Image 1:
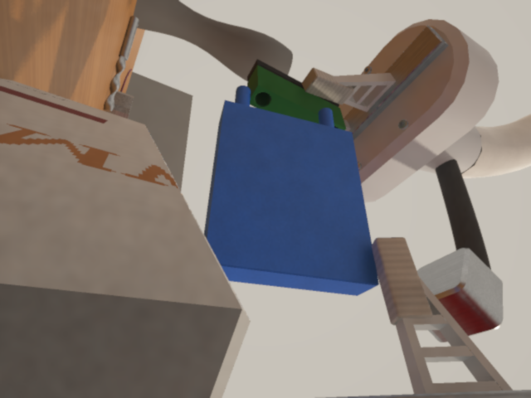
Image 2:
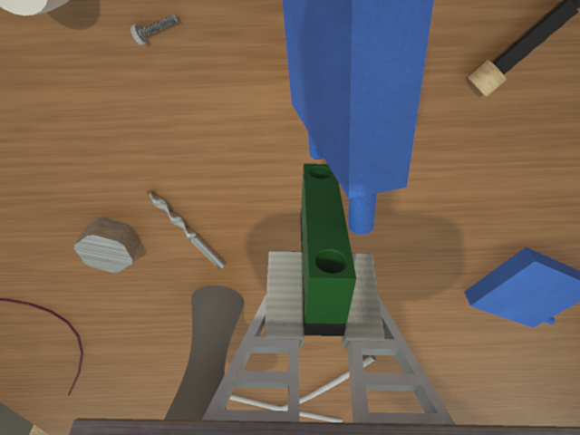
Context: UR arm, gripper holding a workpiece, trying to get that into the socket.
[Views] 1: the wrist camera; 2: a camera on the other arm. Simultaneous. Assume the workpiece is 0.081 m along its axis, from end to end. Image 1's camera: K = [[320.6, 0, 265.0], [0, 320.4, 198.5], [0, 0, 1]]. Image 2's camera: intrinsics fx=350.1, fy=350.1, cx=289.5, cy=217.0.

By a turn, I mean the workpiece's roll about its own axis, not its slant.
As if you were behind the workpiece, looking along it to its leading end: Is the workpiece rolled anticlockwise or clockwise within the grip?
clockwise
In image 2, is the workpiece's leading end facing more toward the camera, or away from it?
away
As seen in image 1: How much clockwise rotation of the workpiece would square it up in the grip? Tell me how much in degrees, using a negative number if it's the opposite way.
-16.3
